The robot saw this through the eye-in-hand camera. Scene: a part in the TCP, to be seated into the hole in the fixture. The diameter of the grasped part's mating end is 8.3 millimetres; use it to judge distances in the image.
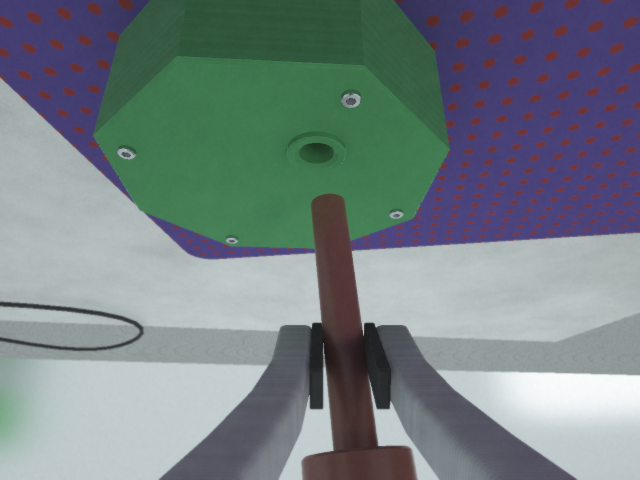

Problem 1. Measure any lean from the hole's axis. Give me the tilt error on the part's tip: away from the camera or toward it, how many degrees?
Away from the camera, 5°
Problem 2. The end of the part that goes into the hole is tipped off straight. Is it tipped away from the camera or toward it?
away
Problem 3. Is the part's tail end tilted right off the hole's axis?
Yes
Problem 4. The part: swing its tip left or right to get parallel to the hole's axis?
Right
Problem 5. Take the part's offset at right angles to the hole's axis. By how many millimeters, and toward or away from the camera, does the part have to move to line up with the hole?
4.0 mm toward the camera.
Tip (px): (327, 203)
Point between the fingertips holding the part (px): (343, 338)
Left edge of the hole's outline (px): (298, 156)
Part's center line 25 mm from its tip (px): (338, 300)
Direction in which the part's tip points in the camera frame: [-0.09, -0.86, 0.50]
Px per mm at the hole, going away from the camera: 2.5
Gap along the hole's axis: 11.0 mm
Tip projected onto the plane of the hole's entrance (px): (327, 165)
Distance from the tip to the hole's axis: 4.8 mm
